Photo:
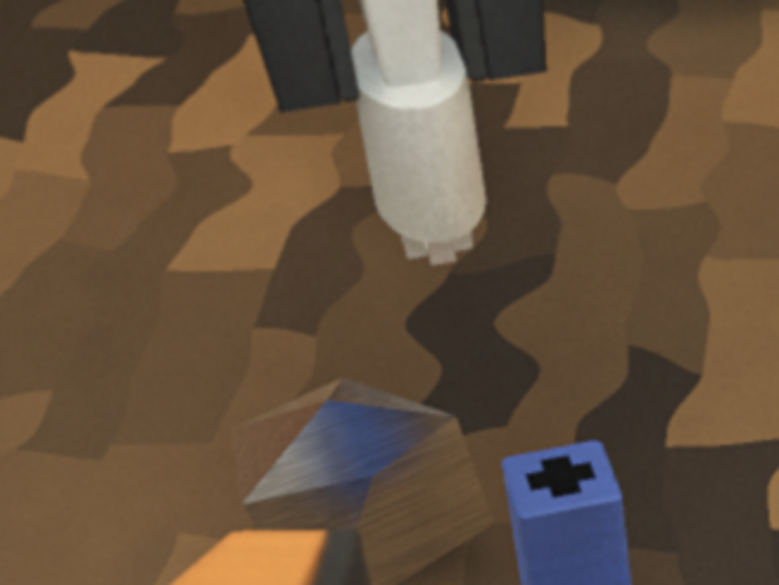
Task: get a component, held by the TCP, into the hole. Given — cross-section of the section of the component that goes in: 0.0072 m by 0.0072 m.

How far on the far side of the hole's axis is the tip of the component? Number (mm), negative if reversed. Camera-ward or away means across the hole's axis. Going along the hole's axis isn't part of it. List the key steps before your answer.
Bottom at (438, 247), hole at (560, 476)
Gap along the axis ≈ 34.8 mm
Pushed straight in, it lands at (482, 502)
Its miss has a component of 15.3 px closer to the camera
Scale that way ≈ 4.91 px/mm
Offset = 15.3 / 4.91 = 3.1 mm
So: -3.1
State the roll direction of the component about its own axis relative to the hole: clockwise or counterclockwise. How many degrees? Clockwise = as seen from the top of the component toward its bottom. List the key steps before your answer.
Across its bottom, its midline runs from (405, 253) to (471, 242)
Matched to the hole, that would run from (405, 253) to (471, 242)
So it's rolled about 0°
So: 0°
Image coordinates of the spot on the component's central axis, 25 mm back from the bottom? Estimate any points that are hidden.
(400, 25)
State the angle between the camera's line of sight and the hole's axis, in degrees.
54°
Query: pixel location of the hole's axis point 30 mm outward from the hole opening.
(531, 261)
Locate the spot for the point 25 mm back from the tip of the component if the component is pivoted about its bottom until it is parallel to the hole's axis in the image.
(400, 25)
